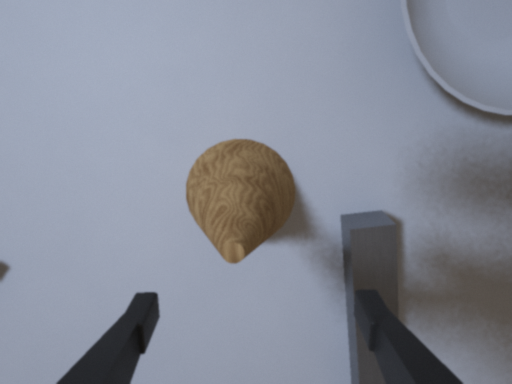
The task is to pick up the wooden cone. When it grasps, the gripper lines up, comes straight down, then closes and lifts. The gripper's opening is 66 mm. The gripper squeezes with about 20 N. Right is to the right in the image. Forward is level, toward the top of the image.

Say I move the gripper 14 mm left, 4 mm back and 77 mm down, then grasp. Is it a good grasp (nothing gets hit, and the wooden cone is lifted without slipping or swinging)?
Yes

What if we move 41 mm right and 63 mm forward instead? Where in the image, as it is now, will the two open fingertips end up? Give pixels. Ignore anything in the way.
(284, 115) and (506, 113)

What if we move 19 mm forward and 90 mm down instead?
(195, 184) and (315, 183)

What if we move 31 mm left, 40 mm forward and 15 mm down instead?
(71, 180) and (260, 178)

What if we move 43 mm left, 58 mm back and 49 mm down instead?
(102, 356) and (235, 354)

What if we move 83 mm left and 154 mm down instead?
(93, 188) and (185, 187)

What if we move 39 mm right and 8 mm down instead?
(273, 292) and (456, 289)
